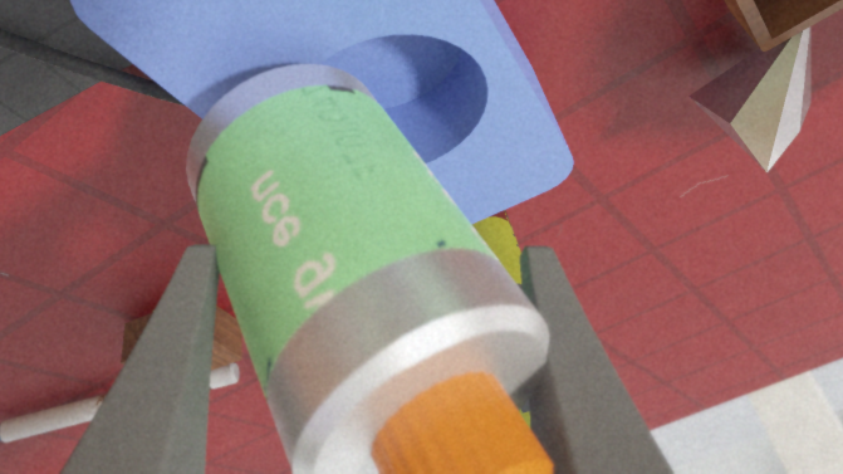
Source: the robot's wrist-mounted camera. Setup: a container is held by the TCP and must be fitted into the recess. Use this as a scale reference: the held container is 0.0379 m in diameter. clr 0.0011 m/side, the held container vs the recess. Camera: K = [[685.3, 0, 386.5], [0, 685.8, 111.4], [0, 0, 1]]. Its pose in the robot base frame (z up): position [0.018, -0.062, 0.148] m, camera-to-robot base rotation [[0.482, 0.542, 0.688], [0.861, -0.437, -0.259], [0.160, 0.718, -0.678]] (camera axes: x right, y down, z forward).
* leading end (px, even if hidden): (284, 143)
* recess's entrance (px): (391, 111)
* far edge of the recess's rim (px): (395, 171)
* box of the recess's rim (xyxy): [292, 34, 488, 173]
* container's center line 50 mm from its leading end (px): (402, 358)
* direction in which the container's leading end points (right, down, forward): [-0.43, -0.57, 0.70]
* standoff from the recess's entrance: 6.6 mm
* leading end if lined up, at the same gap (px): (397, 135)
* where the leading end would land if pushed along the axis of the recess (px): (282, 118)
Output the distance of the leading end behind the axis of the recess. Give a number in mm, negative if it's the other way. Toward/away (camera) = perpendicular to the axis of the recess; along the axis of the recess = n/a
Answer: -2.6
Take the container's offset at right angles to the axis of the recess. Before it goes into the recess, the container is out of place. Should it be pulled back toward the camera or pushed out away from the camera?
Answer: Pushed out
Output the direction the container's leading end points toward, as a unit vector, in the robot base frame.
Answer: [-0.03, -0.31, -0.95]
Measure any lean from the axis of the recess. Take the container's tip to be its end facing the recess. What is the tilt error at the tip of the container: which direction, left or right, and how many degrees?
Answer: Left, 17°
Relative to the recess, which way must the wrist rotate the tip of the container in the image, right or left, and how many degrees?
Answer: Right, 17 degrees
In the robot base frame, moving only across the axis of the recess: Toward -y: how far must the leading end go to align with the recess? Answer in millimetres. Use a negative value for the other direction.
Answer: -18.3
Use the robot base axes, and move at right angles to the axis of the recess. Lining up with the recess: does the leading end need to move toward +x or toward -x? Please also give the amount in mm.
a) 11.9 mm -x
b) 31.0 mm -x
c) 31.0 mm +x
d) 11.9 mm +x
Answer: d
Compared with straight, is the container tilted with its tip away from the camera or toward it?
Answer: It's tilted with its tip away from the camera.
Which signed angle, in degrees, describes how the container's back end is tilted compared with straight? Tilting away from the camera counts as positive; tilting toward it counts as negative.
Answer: -6°
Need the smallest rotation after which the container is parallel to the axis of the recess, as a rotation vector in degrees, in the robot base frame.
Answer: [18, -2, 0]
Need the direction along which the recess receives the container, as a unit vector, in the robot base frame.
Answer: [0.00, 0.00, -1.00]
